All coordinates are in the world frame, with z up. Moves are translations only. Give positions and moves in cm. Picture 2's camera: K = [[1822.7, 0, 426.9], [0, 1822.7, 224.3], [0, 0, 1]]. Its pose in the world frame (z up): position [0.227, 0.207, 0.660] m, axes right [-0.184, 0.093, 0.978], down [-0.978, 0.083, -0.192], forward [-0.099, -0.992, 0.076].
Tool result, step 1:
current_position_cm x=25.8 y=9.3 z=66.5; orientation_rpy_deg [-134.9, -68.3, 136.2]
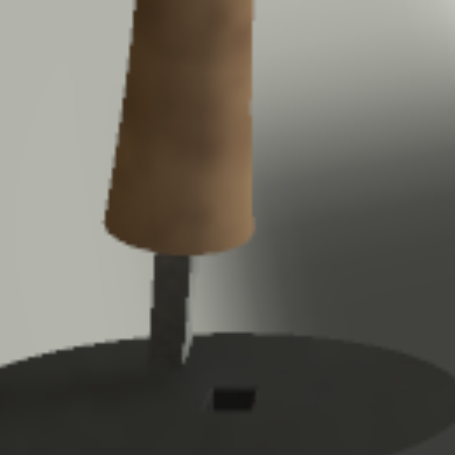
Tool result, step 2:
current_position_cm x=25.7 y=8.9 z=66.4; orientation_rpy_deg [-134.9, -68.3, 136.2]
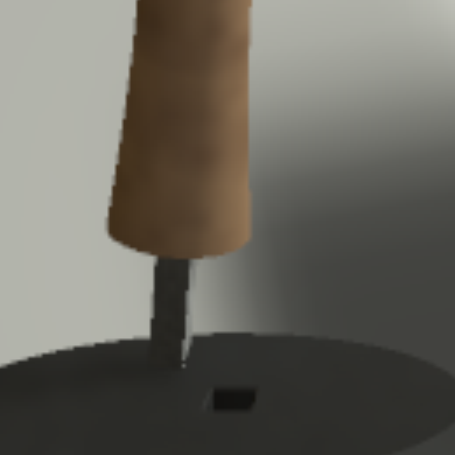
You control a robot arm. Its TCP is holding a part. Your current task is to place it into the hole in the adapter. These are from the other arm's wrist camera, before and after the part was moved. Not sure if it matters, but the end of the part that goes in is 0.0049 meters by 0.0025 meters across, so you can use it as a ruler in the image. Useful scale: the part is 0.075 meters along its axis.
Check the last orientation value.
[-134.9, -68.3, 136.2]
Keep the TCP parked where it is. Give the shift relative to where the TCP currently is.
x=0.0 y=0.0 z=0.0
